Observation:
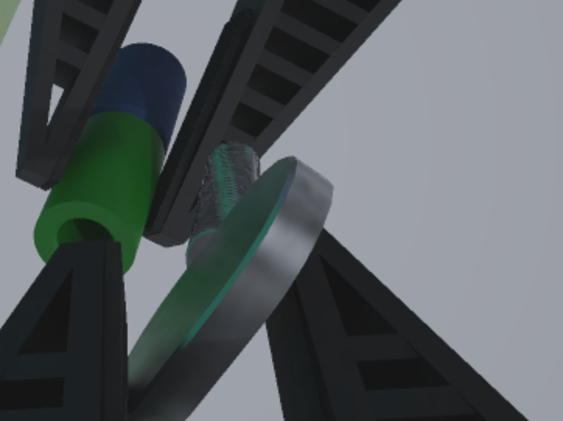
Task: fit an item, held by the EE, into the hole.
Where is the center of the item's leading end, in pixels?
(234, 165)

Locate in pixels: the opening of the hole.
(84, 244)

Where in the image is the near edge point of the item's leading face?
(241, 141)

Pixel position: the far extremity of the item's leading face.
(226, 189)

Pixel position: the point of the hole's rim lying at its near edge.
(89, 221)

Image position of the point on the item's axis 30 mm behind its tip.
(213, 295)

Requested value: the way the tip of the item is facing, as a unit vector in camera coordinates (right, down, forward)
[0.14, -0.26, 0.95]

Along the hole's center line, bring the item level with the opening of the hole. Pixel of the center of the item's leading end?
(235, 160)

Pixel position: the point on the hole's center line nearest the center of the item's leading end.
(82, 249)

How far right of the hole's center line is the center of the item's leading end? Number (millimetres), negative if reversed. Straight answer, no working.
11.9

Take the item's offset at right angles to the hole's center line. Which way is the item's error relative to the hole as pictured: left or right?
Right

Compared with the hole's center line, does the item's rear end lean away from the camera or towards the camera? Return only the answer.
towards

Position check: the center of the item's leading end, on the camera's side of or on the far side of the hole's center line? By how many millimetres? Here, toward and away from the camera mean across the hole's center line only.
camera's side, 15.3 mm

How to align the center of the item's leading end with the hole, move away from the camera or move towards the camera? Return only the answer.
away

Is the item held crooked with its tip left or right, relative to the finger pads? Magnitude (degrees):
right, 8 degrees
